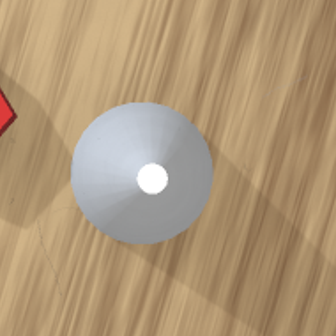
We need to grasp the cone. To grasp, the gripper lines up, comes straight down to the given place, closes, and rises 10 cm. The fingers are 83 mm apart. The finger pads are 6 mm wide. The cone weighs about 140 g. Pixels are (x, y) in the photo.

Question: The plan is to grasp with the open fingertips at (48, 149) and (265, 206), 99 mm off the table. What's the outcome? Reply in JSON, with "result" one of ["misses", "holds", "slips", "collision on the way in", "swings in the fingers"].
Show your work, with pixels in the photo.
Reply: Way in: clear.
The fingers overlap it by 7 mm from their tips.
Width at the pads: 14 mm
Once gripped, the pads press on it about 15° from head-on.
Weight: about 140 g
Center of mass: (144, 174), 1 mm horizontally from the middle of where it's gripped
The pads can hold that.
Answer: {"result": "holds"}
